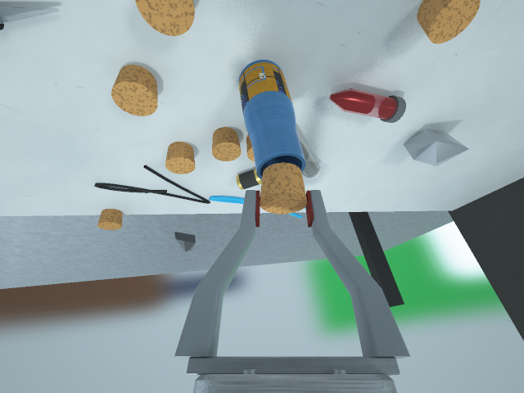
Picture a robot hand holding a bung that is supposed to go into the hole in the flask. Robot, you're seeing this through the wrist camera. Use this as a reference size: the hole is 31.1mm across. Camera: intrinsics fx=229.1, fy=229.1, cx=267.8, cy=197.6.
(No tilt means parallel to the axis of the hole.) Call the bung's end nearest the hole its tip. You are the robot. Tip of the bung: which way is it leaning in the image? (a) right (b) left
a

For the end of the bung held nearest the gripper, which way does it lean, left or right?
left
